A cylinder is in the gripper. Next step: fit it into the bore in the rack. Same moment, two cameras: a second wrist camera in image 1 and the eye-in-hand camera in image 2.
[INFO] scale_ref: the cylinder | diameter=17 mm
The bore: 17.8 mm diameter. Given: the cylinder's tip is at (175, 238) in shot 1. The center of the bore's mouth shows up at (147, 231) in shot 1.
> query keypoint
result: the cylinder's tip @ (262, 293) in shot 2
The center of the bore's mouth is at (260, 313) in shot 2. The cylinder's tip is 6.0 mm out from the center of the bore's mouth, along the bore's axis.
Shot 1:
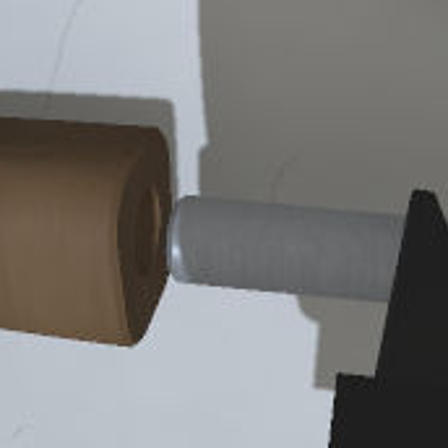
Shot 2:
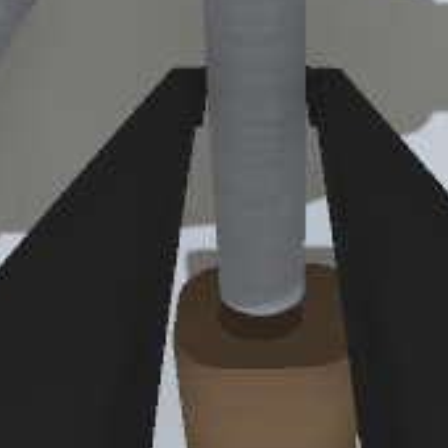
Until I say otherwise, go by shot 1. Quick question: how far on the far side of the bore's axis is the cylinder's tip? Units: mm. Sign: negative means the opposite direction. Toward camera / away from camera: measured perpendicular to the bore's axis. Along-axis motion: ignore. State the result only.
-0.4

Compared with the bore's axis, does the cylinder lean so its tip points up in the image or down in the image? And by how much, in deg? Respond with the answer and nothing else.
0°
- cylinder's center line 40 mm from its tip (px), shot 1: (380, 257)
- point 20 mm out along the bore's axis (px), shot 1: (246, 240)
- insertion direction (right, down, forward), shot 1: [-0.99, -0.09, -0.08]
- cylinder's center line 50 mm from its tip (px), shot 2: (255, 60)
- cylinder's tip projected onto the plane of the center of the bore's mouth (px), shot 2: (262, 315)
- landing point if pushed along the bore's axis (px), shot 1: (146, 235)

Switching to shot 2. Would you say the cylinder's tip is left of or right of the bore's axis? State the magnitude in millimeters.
right, 0.5 mm
